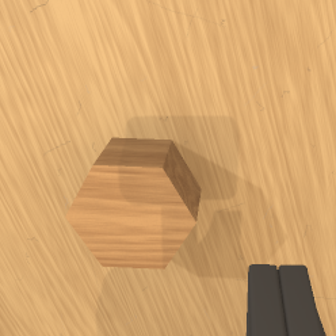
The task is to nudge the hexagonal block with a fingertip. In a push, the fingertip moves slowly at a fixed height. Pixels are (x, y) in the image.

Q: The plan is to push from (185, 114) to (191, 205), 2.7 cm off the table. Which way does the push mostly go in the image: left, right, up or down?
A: down

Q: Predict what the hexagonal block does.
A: It slides, and turns clockwise by about 20° (seen from above).
